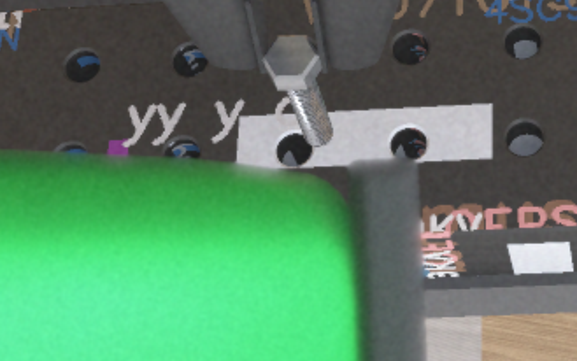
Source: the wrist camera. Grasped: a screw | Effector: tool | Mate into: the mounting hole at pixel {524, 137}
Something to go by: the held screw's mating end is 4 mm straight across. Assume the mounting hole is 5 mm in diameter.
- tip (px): [319, 134]
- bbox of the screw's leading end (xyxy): [304, 121, 334, 147]
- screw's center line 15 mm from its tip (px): [298, 78]
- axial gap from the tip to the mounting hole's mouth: 6 mm
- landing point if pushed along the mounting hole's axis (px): [328, 154]
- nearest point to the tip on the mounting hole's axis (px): [520, 117]
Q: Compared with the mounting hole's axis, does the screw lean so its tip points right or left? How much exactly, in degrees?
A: 2° left
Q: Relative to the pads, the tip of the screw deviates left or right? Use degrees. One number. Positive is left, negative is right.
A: -5
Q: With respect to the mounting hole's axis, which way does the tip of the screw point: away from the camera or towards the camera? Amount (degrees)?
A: 2° towards
